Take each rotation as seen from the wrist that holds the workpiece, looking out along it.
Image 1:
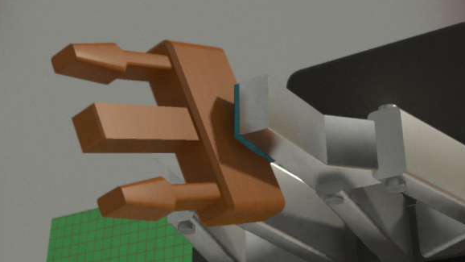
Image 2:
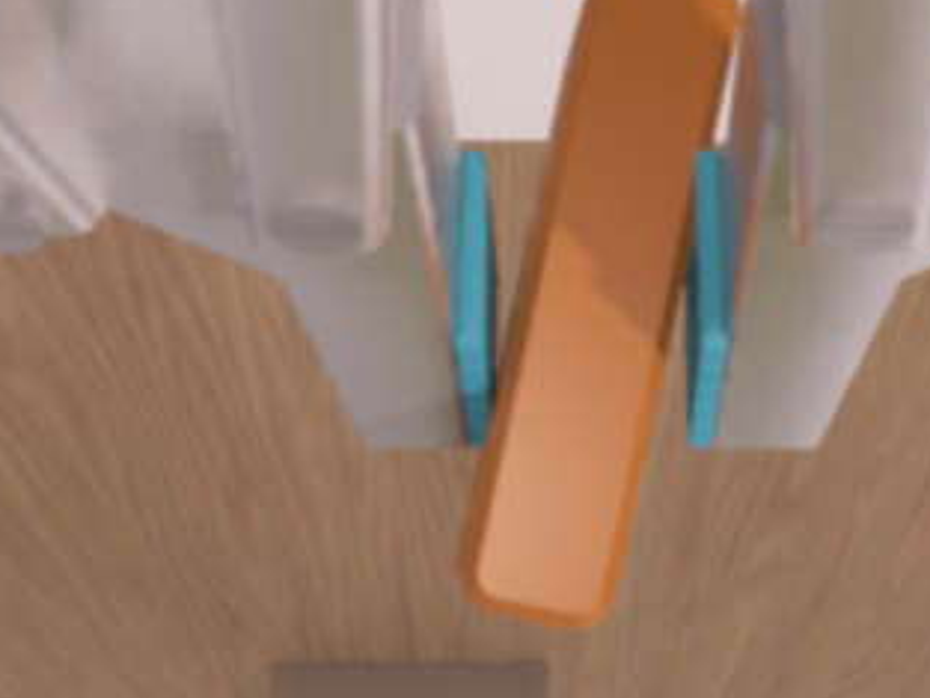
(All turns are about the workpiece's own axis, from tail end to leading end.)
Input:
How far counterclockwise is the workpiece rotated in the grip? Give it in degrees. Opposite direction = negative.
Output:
-12
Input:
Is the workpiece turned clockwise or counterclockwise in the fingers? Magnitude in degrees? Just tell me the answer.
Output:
clockwise, 12°
